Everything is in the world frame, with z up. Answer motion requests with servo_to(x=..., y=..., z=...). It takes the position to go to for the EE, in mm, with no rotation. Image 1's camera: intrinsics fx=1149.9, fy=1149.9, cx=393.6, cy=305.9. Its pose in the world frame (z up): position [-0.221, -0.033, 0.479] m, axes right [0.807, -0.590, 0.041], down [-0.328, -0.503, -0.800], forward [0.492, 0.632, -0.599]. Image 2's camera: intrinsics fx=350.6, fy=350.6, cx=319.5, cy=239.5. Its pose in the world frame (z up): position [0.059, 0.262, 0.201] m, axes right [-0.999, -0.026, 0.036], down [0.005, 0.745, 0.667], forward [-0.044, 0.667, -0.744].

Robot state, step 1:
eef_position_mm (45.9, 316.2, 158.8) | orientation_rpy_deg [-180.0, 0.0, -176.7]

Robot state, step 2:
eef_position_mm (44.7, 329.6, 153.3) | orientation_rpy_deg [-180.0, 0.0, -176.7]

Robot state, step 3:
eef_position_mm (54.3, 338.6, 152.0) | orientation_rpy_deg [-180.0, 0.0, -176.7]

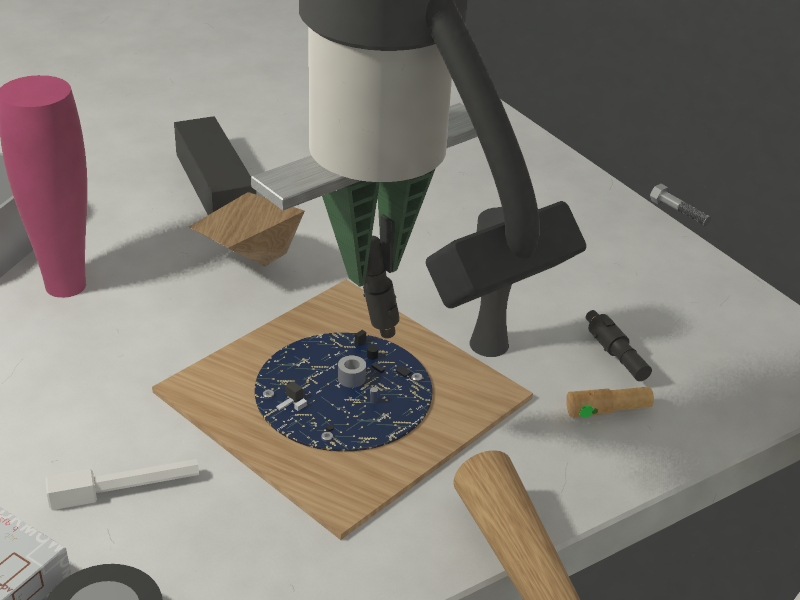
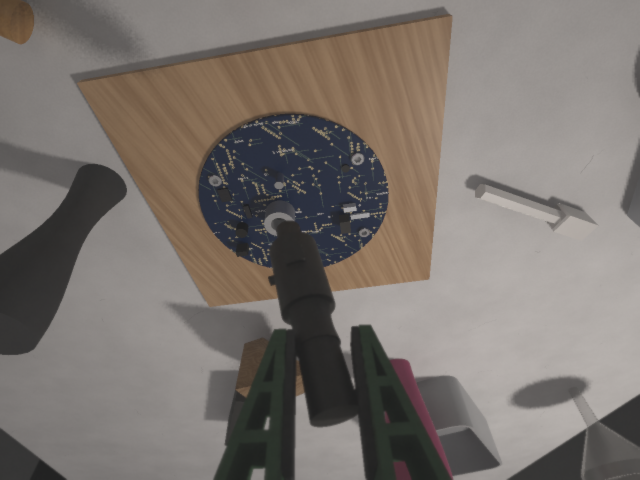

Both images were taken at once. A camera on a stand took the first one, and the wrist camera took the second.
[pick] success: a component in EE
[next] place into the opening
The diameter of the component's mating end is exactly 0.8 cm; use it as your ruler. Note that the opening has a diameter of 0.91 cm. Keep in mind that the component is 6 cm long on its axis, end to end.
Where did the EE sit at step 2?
(44.7, 329.6, 153.3)

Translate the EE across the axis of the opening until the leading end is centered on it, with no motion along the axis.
servo_to(x=61.9, y=380.9, z=152.0)

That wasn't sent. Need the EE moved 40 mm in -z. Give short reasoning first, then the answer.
Now at (54.3, 338.6, 152.0)
Move by (0.0, 0.0, -40.0)
x: 54.3 + 0.0 = 54.3
y: 338.6 + 0.0 = 338.6
z: 152.0 - 40.0 = 112.0
Final answer: servo_to(x=54.3, y=338.6, z=112.0)
